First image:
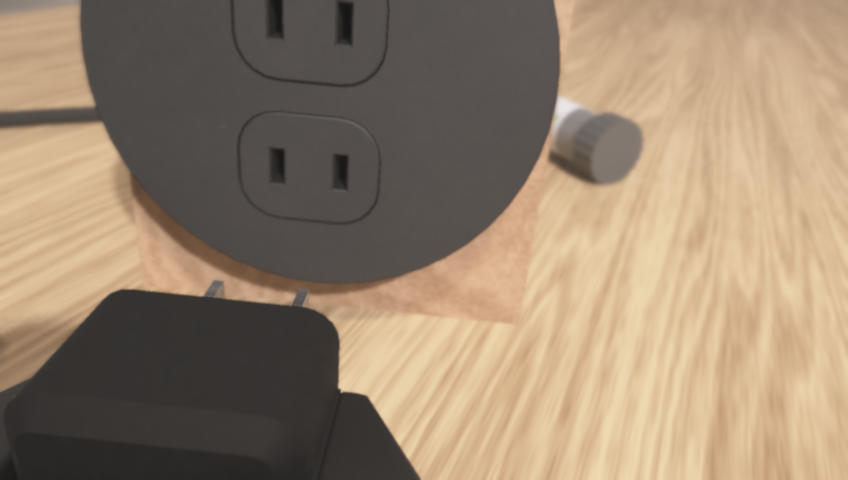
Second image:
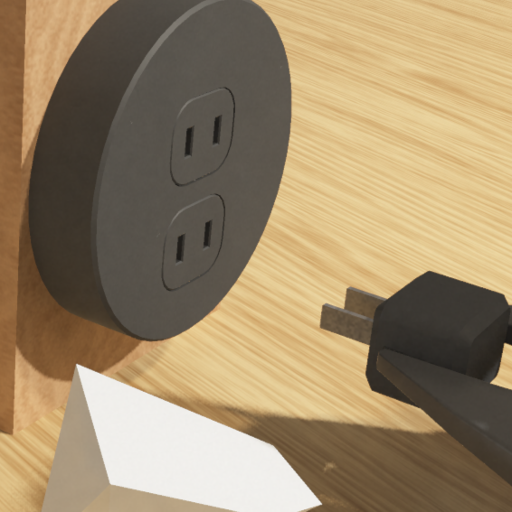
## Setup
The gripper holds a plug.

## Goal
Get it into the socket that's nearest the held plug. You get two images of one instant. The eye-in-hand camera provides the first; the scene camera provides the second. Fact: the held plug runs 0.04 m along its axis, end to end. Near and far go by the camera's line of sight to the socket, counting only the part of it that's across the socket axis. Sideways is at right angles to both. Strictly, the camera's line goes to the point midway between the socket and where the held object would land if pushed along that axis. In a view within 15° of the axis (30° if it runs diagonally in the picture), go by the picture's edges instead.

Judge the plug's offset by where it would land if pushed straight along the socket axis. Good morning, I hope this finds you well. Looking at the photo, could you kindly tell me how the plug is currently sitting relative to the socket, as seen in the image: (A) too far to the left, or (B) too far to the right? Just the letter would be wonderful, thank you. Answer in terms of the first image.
B

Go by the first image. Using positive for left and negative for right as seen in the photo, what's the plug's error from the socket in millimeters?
-4.0 mm

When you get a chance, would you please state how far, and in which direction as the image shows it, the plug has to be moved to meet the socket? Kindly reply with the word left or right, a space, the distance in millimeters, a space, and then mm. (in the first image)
left 4.0 mm

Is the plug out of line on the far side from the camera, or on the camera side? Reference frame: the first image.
On the far side from the camera, 4.1 mm.

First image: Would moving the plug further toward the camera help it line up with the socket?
Yes

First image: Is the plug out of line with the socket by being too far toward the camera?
No
